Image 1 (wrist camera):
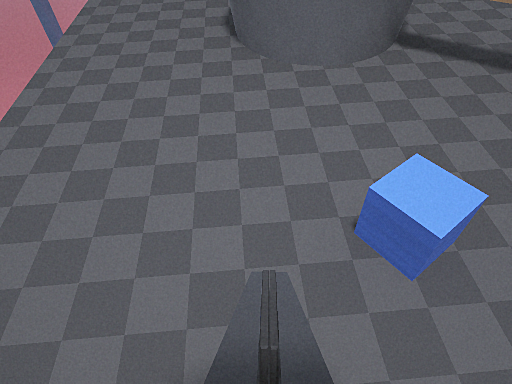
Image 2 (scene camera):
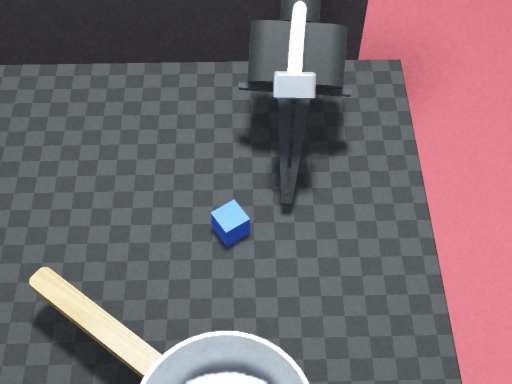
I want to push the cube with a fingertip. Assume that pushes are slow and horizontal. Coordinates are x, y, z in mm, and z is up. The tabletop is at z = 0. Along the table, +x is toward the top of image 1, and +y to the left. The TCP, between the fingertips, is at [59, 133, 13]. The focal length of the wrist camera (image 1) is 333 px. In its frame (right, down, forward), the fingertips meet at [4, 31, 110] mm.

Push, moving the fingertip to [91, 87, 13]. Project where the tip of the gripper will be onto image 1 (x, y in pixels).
[387, 208]

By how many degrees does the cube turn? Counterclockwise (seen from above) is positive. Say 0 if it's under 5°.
-26

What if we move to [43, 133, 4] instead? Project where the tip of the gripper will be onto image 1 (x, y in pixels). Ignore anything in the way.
[270, 344]

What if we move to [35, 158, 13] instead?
[183, 367]

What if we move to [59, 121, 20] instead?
[308, 275]

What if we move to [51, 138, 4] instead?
[256, 319]

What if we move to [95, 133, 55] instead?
[266, 115]
